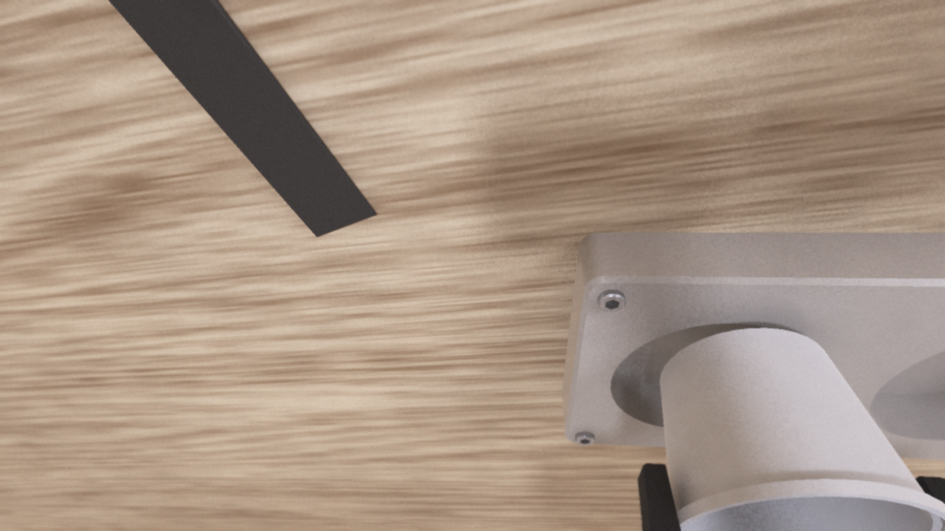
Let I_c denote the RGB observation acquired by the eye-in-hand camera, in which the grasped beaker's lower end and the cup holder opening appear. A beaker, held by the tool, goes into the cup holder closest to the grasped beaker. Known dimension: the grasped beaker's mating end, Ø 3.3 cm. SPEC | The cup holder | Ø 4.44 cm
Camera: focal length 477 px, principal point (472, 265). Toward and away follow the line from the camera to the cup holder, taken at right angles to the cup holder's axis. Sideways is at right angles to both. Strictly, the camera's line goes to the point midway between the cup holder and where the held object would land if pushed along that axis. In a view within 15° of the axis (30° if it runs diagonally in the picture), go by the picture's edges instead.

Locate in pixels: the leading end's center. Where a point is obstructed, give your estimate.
(739, 376)

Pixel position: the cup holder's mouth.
(705, 383)

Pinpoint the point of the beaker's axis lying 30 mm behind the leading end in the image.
(793, 524)

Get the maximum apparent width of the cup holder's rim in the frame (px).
202 px

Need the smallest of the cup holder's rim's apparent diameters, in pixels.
103 px

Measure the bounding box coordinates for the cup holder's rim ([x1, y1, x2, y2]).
[610, 323, 811, 429]

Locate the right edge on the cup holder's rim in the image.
(811, 362)

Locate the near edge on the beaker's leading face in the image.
(726, 332)

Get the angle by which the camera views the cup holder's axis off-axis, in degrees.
58 degrees

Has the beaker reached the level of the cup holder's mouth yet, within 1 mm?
no

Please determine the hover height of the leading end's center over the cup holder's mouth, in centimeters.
0.46 cm

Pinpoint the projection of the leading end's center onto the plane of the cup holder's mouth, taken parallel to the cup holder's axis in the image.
(733, 359)

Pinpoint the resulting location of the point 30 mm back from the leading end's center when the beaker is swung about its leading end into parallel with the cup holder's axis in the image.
(797, 524)

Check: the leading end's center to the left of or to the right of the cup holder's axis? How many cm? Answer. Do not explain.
right, 0.73 cm

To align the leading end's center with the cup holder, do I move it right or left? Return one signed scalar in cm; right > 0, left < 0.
-0.73

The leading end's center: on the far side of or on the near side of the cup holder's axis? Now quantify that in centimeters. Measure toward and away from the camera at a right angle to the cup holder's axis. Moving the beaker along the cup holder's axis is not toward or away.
near side, 0.74 cm

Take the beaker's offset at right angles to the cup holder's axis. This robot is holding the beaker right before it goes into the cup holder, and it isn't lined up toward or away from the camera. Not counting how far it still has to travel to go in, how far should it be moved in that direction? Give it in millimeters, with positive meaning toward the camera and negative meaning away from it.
-7.4 mm

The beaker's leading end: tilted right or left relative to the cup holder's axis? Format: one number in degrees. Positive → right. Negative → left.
1

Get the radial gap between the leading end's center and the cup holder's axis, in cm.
1.04 cm
